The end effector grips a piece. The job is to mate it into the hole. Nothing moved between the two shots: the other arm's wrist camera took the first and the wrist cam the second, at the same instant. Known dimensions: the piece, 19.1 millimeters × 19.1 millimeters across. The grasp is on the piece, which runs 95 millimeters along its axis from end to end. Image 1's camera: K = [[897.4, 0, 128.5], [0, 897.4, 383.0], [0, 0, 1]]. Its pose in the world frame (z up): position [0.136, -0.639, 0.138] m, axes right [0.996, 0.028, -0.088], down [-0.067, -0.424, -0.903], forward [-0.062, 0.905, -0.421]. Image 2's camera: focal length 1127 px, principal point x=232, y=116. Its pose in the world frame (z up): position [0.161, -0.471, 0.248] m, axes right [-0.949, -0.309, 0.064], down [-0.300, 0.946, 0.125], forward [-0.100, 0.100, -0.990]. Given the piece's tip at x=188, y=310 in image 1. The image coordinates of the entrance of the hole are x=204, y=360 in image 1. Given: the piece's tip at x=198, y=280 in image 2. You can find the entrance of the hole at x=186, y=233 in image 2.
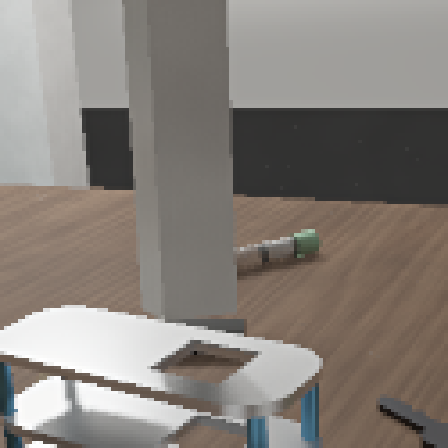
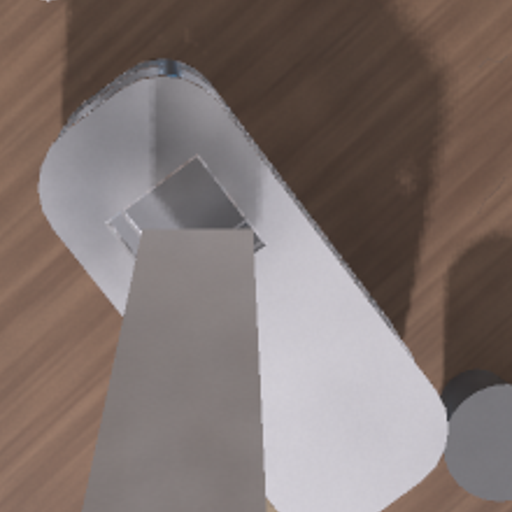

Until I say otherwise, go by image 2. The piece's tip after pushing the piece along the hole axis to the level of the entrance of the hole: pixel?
x=195, y=263
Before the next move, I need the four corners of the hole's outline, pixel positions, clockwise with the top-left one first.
x=107, y=223, x=197, y=157, x=263, y=243, x=175, y=309
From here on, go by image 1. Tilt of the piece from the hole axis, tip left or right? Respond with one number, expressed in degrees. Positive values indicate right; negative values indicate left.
-0.8
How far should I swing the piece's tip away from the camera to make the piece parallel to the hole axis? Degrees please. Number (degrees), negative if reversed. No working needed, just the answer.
8.9
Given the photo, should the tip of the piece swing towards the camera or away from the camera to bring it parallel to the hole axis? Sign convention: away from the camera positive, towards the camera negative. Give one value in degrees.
8.9
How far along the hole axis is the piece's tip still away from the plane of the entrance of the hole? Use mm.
12.3 mm
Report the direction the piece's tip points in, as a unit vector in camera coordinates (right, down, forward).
[0.07, 0.96, 0.28]
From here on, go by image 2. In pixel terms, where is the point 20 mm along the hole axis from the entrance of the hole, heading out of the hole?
x=188, y=261
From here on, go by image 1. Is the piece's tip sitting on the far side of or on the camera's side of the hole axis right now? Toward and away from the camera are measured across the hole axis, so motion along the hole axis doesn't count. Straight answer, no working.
Far side
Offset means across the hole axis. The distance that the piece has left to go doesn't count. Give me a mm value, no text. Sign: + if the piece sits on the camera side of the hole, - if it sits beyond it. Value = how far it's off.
-4.7
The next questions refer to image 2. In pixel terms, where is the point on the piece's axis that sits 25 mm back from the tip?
x=193, y=347
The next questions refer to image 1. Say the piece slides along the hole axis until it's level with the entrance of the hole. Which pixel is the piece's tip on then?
x=190, y=354
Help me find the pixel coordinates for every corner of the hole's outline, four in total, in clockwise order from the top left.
x=149, y=368, x=193, y=340, x=259, y=353, x=217, y=383
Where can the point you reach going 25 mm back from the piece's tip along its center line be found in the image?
x=183, y=211
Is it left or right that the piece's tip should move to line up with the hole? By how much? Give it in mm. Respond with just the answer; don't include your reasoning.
3.5 mm right
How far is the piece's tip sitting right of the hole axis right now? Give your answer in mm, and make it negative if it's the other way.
-3.5
